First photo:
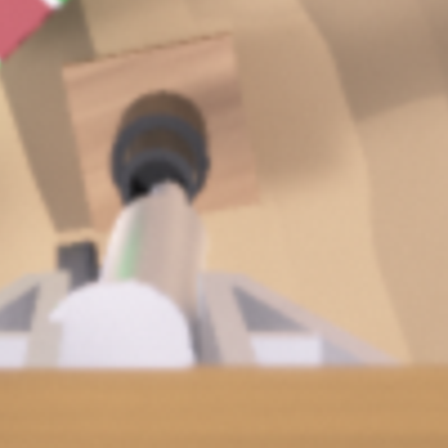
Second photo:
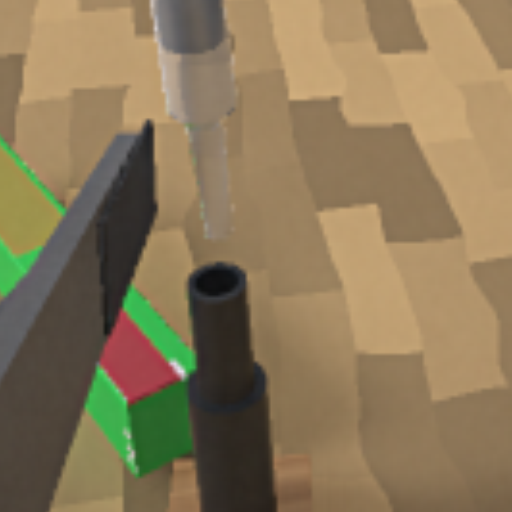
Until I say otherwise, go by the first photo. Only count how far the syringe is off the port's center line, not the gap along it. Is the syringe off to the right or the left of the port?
It's off to the right.
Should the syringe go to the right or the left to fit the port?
It should go to the left.
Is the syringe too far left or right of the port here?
right
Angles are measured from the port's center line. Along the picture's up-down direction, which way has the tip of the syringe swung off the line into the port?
Upward
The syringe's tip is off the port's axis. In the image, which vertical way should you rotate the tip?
Down
